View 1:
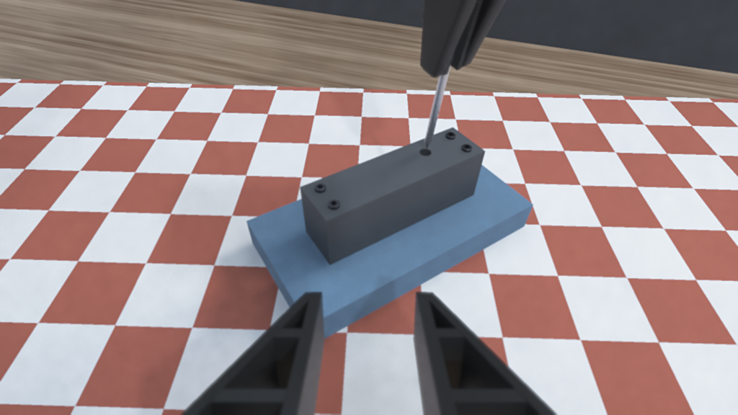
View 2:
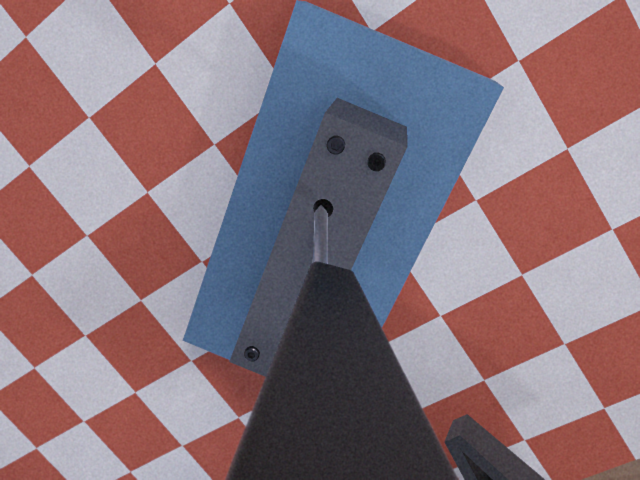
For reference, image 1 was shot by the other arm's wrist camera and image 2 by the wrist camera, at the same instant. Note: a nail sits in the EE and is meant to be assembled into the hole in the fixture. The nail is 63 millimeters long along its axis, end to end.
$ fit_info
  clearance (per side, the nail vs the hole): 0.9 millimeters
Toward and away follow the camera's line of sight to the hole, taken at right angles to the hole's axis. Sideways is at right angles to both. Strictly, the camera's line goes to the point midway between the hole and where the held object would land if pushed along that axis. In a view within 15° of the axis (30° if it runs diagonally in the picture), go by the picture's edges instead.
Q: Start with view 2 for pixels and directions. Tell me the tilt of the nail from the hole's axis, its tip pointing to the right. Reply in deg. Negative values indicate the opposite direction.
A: -9.3
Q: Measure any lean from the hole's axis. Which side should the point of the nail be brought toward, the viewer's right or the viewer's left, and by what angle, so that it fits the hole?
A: The viewer's right, 9.3°
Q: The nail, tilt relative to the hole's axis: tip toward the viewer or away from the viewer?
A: toward
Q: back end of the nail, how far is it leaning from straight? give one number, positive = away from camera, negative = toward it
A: +3.4°
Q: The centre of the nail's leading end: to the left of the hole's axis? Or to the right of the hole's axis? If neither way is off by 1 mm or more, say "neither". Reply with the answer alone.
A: neither
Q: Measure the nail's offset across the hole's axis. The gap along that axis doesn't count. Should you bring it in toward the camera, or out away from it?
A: Out away from it
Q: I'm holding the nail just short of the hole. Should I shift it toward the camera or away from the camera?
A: I should shift it away from the camera.
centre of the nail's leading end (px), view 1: [426, 147]
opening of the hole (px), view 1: [425, 152]
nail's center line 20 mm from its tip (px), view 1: [436, 107]
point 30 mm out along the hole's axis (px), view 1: [435, 80]
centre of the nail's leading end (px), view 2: [321, 205]
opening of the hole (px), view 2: [323, 208]
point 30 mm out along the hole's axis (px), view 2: [300, 262]
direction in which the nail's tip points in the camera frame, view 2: [0.01, -0.48, 0.88]
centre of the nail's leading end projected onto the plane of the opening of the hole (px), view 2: [321, 204]
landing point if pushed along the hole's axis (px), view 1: [426, 150]
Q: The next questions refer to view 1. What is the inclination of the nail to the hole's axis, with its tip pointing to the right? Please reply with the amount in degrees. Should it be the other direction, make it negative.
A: -3.8
